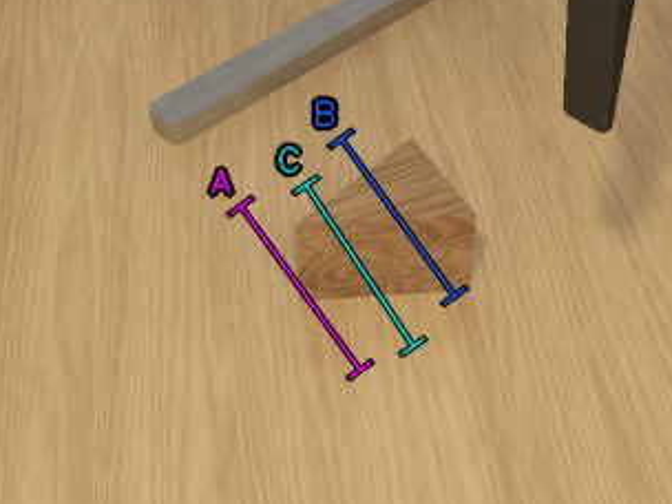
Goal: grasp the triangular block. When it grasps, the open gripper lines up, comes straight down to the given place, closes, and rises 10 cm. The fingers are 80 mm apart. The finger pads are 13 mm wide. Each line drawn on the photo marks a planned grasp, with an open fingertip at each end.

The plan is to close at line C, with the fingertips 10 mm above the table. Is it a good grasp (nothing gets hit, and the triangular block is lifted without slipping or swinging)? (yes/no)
yes
